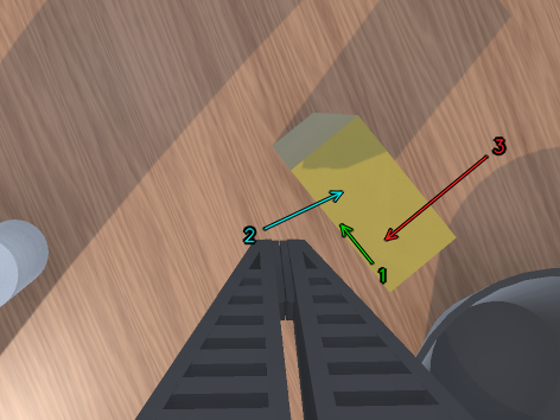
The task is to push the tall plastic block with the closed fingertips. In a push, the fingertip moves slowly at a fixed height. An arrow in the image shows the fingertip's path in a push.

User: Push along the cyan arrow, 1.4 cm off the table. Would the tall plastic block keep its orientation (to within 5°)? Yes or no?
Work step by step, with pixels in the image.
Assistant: The push goes from (264, 228) to (341, 192).
In the image, it goes mostly right.
The center of mass is at (342, 180). Projected to the push's height, it's at (327, 169).
The push's line passes below the center of mass.
Pushing right, below the center of mass, turns it counterclockwise.
Answer: No
